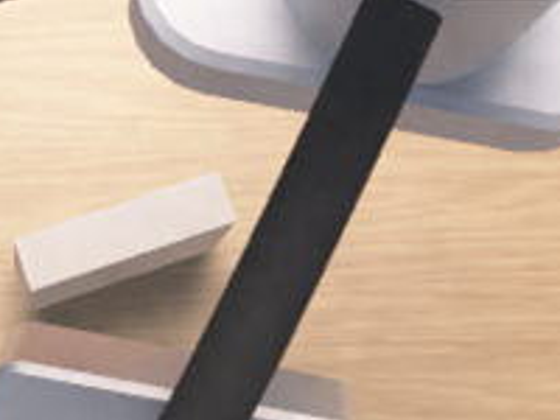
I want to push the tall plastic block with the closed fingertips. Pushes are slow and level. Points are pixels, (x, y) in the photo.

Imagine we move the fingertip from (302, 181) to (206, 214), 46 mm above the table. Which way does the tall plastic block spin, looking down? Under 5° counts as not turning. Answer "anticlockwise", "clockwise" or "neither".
neither

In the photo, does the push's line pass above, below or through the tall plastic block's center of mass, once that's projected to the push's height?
Through it

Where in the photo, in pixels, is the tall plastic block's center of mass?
(119, 244)

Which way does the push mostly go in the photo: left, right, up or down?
left
